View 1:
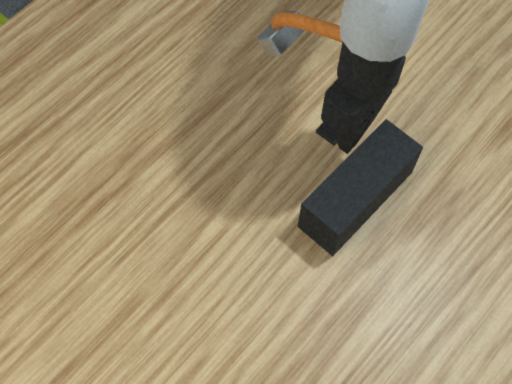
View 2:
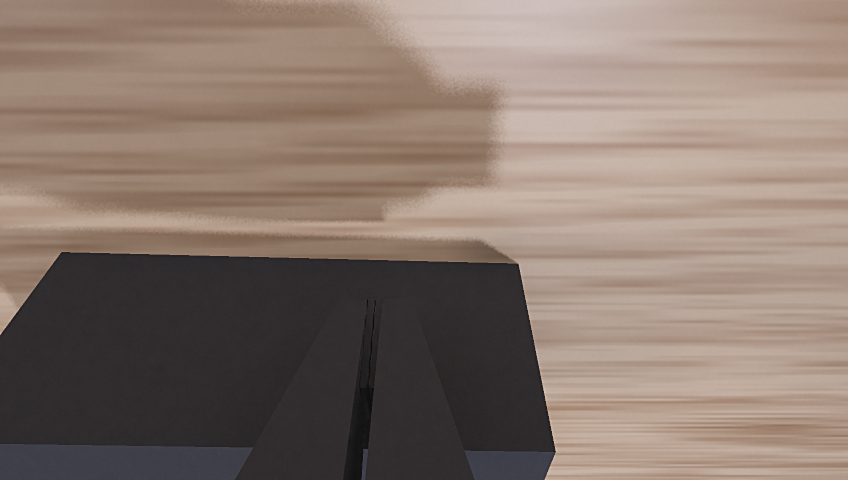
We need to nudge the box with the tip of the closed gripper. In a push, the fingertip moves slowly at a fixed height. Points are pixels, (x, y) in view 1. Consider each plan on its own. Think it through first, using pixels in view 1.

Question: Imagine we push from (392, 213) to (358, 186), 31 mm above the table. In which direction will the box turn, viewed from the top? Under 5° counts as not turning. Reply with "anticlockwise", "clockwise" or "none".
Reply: Center of mass: (359, 187)
The line of the push goes through the center of mass.
That leaves almost no lever to turn it.
Answer: none

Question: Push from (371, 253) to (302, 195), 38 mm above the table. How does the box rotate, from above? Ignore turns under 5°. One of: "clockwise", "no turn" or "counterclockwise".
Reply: Center of mass: (359, 187)
Looking along the push, its line passes 53 mm left of the center of mass.
Pushing on the left turns it clockwise.
Answer: clockwise
